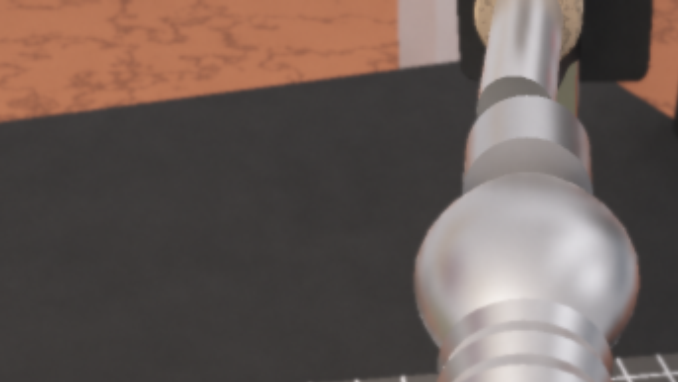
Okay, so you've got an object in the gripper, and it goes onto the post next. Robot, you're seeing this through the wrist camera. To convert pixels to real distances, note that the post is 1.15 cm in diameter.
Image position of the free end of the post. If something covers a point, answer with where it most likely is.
(515, 113)

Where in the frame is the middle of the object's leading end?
(528, 154)

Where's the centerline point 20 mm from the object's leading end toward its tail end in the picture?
(527, 243)

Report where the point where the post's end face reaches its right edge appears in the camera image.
(554, 119)

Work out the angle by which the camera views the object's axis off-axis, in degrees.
30°

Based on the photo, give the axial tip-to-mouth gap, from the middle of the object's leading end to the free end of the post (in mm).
17.8 mm

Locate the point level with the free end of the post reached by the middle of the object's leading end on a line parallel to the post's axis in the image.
(536, 81)

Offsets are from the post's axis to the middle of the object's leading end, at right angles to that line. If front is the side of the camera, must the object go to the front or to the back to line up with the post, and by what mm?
To the back, 5.4 mm.

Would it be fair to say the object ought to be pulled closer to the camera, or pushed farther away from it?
pushed

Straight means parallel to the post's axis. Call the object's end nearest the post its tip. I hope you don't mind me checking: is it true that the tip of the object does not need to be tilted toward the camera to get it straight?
No

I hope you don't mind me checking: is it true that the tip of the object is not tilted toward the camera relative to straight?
Yes

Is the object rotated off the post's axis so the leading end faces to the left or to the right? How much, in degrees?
left, 3°

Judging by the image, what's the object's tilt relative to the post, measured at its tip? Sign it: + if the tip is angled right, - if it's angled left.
-3°

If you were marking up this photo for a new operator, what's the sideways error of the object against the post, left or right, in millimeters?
Right, 2.4 mm

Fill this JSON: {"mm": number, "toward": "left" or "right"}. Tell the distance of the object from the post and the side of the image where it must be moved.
{"mm": 2.4, "toward": "left"}
